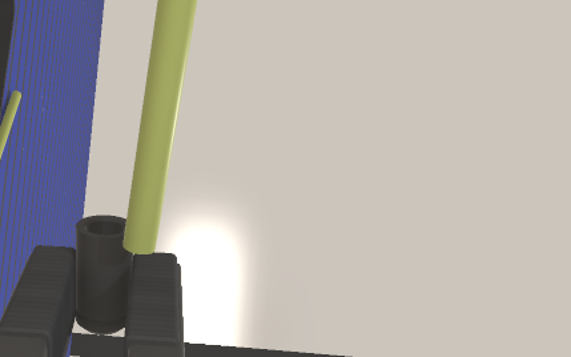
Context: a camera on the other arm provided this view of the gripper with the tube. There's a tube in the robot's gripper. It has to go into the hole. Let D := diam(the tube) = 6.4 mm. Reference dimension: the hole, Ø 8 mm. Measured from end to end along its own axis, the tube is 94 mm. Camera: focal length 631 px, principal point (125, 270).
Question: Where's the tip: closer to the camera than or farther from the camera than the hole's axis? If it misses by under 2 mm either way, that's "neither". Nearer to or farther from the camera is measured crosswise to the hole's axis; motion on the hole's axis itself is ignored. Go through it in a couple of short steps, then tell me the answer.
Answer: Tip at (139, 247), hole at (105, 226)
Gap along the axis ≈ 0.4 mm
Pushed straight in, it lands at (139, 249)
Its miss has a component of 21.8 px closer to the camera
Scale that way ≈ 2.02 px/mm
Offset = 21.8 / 2.02 = 10.8 mm
Final answer: Closer

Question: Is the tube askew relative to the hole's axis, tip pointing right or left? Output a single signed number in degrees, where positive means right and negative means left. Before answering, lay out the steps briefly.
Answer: Tip at (139, 247)
30 mm back along its center line: (163, 90)
If it were straight, that would be at (147, 89)
The difference has a component of 16.0 px right
At about 5.8 px/mm, that's 16.0 / 5.8 = 2.8 mm
Its back end leans asin(2.8 / 30) = 5° that way, so its tip points left
Final answer: -5

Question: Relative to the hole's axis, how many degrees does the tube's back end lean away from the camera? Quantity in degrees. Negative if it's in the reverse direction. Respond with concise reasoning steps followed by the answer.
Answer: If it were straight, the tube would be seen about 65° from end-on
It's seen about 65° from end-on
Its back end leans 65 - 65 = 0°
Final answer: 0

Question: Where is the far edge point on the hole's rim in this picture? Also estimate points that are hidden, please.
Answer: (105, 218)

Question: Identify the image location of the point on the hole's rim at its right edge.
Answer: (124, 226)

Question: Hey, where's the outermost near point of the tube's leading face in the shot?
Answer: (139, 254)

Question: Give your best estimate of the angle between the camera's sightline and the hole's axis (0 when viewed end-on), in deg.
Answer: 67

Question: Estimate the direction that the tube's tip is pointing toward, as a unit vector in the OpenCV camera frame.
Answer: [-0.13, 0.88, 0.46]
